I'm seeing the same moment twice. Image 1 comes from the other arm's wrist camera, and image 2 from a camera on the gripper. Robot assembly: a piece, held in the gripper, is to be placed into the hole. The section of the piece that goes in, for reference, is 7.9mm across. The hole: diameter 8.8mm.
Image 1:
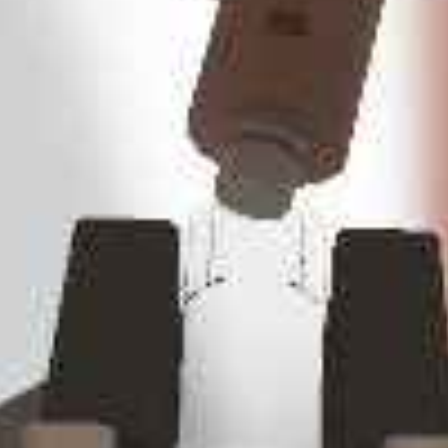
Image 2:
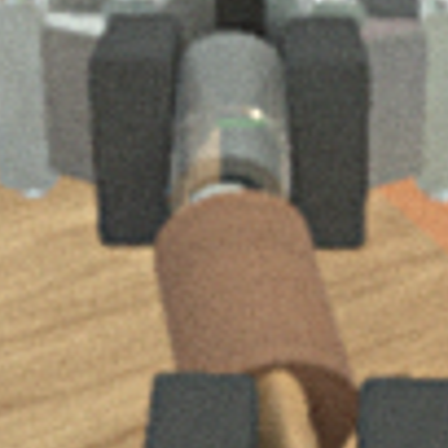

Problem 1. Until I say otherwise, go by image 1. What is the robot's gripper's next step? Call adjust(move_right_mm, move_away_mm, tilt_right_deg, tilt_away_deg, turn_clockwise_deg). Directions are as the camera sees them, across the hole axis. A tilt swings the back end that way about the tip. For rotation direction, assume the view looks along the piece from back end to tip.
adjust(0.7, -2.5, -11, 0, 0)
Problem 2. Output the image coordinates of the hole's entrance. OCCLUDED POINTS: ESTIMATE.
(257, 226)
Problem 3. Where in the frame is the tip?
(251, 200)
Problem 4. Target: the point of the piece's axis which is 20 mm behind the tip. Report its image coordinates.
(294, 34)
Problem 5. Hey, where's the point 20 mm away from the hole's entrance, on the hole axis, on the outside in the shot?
(264, 49)
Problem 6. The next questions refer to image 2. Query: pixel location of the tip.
(221, 211)
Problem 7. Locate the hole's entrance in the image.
(229, 204)
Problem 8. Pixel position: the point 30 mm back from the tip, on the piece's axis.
(274, 415)
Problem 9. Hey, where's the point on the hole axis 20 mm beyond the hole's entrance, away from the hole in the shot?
(226, 333)
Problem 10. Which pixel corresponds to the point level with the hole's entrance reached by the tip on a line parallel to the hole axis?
(222, 186)
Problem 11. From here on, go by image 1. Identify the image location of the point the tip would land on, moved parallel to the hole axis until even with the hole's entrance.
(249, 238)
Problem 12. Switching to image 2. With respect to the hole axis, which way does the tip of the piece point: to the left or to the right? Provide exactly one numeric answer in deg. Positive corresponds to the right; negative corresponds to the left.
-11
